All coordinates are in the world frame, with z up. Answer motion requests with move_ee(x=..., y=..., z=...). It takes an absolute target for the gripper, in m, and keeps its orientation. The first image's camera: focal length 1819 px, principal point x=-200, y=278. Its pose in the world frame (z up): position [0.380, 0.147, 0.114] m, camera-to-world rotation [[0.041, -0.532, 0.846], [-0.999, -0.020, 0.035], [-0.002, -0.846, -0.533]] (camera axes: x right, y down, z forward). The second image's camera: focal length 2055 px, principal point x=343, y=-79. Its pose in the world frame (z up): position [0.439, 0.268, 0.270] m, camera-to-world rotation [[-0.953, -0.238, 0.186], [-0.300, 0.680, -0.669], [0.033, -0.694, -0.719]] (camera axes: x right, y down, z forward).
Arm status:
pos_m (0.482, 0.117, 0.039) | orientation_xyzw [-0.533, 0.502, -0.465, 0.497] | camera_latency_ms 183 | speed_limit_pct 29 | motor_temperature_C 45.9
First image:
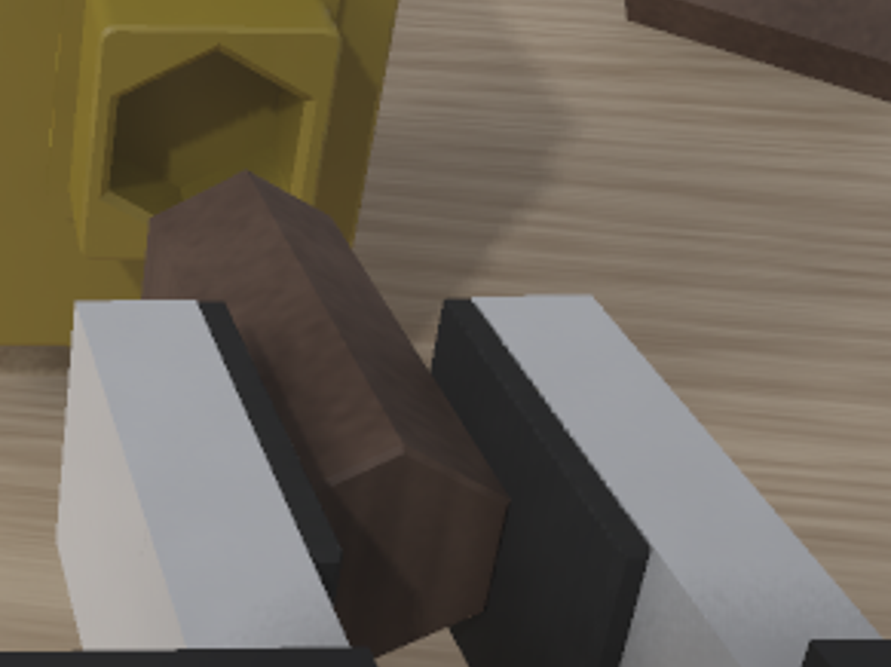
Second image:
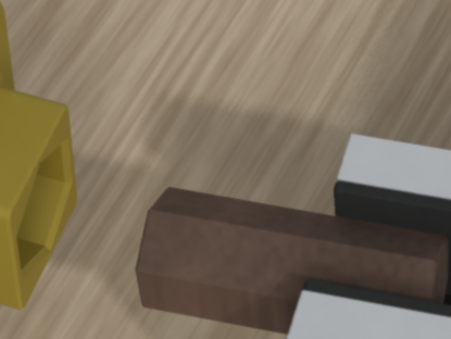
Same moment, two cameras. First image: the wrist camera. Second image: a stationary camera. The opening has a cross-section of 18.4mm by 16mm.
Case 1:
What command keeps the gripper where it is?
move_ee(x=0.482, y=0.117, z=0.039)
